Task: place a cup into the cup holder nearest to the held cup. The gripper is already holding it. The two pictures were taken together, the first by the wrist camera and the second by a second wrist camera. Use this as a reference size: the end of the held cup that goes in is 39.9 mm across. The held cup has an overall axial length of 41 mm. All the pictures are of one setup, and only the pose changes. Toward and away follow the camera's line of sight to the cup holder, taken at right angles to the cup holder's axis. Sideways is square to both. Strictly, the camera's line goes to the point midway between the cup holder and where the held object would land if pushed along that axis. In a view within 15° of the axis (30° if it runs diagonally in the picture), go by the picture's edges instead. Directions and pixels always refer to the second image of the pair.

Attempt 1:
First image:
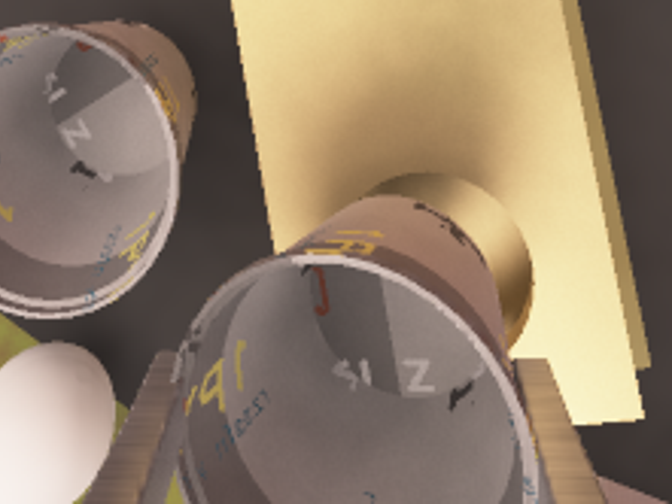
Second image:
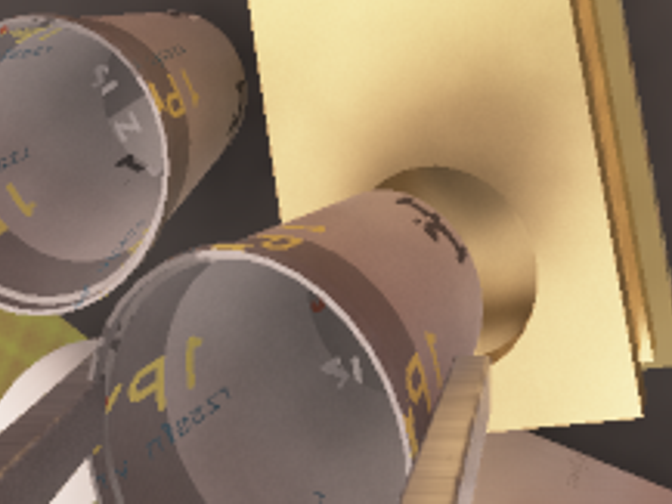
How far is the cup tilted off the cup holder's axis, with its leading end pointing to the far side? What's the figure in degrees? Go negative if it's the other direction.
-4.9

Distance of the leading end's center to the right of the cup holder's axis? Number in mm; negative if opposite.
-5.1

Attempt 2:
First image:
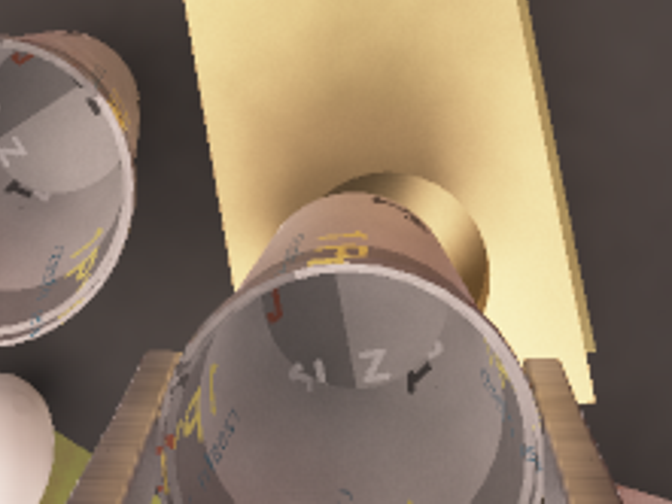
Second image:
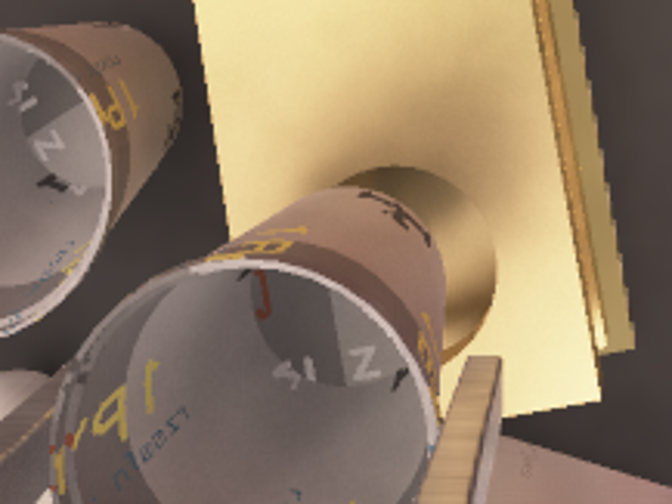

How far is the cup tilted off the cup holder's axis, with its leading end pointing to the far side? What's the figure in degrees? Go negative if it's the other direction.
-1.9

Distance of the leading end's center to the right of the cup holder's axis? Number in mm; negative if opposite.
-6.6

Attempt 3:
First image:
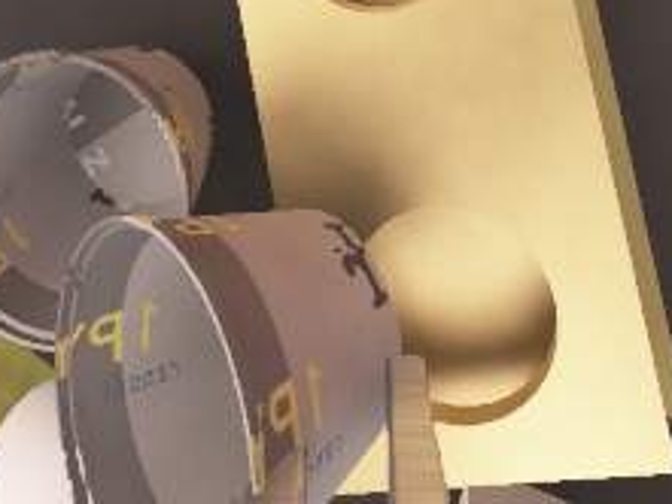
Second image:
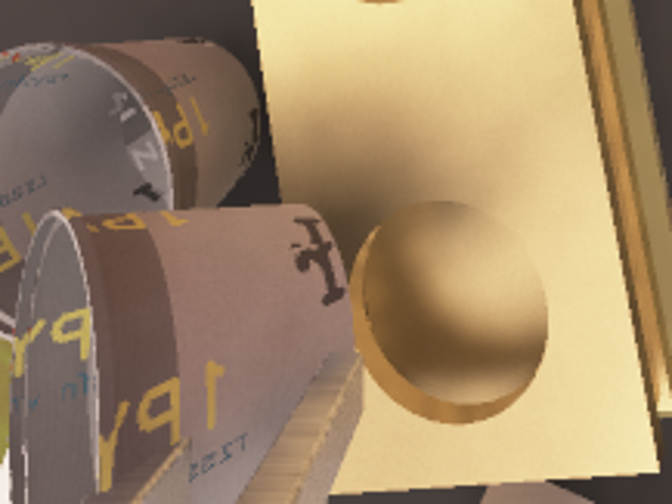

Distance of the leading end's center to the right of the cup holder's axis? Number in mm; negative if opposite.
-19.9

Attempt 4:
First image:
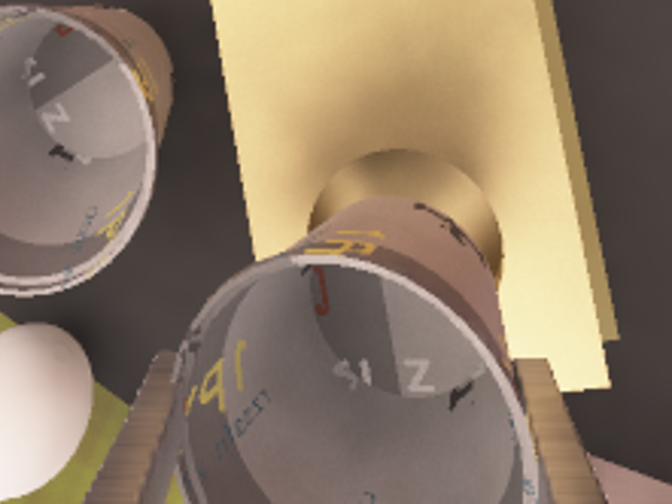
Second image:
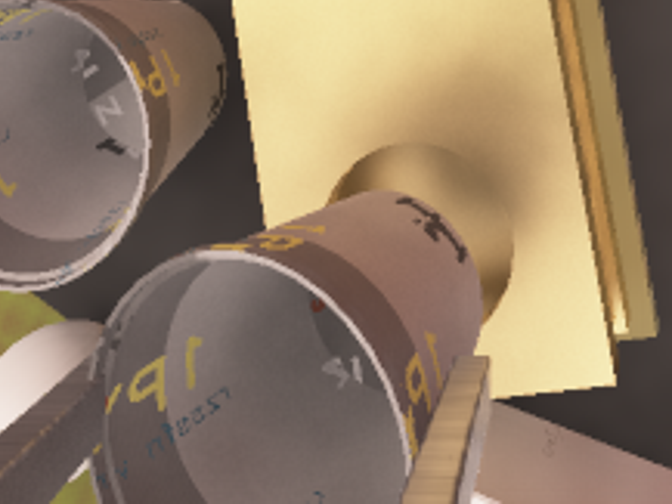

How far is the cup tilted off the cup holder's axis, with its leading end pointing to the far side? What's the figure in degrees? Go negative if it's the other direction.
-5.7

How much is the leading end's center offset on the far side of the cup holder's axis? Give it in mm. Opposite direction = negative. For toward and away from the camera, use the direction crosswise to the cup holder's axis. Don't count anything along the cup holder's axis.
2.2

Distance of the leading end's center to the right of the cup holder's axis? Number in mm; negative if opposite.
1.6
